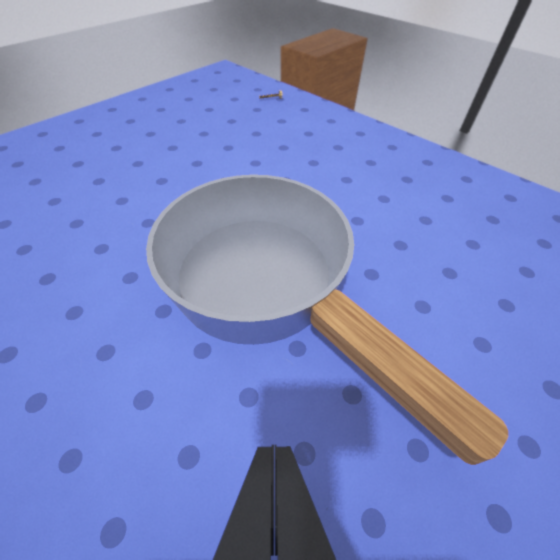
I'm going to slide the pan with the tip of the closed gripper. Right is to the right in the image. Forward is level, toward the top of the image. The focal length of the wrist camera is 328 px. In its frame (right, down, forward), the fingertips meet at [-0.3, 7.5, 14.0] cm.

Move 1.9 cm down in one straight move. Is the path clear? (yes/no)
yes

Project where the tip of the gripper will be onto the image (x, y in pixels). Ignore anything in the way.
[274, 464]

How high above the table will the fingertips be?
1.7 cm

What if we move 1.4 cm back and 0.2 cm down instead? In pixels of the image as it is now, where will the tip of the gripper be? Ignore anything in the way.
[273, 495]
